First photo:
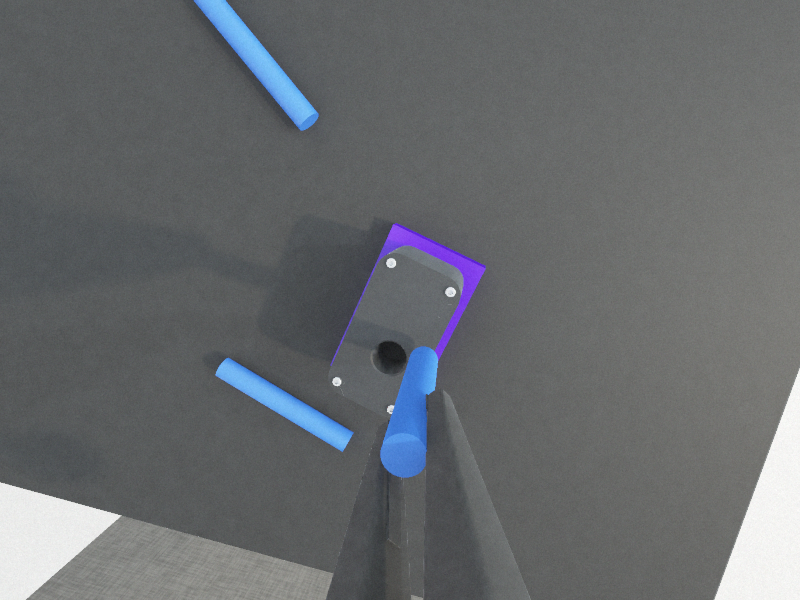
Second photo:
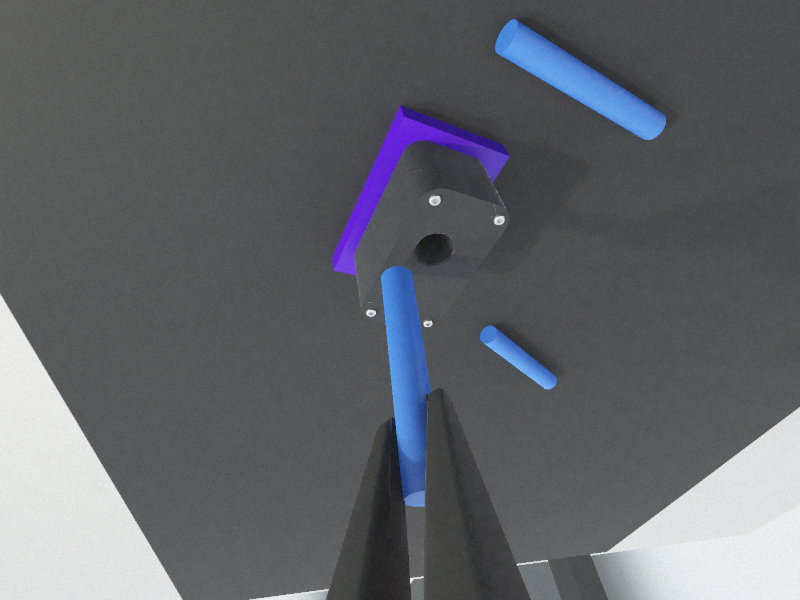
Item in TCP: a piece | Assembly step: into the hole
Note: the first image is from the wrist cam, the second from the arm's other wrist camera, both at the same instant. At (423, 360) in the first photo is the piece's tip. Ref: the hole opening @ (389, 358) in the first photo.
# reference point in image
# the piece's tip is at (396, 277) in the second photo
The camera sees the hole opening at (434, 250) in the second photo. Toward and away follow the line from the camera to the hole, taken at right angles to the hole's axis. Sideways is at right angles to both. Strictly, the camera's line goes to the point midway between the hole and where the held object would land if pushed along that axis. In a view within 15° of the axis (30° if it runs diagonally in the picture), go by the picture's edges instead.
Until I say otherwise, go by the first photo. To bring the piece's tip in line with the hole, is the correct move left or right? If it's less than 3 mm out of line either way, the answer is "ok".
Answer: left

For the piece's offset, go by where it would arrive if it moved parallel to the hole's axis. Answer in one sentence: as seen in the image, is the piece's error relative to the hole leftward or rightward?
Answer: Its error is rightward.
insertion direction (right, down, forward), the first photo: [0.17, -0.20, 0.97]
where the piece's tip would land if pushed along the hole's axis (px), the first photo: (426, 353)
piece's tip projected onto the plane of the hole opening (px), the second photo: (393, 261)
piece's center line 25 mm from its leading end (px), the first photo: (419, 379)
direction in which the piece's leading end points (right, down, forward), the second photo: [-0.10, -0.74, 0.66]
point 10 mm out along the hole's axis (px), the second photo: (440, 266)

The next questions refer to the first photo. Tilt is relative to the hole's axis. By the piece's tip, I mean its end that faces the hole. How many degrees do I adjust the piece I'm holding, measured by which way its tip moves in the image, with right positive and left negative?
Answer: 2°

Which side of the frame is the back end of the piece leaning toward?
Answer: Right

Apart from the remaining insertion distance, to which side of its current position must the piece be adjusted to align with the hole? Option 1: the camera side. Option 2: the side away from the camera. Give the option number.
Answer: 2

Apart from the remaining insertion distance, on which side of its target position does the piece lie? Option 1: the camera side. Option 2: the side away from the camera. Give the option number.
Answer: 1

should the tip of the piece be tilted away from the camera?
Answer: no

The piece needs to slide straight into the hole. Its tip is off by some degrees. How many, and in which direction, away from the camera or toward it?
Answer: 3 degrees, away from the camera.

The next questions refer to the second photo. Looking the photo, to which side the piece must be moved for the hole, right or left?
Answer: Right

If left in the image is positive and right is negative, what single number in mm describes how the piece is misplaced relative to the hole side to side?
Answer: +17 mm
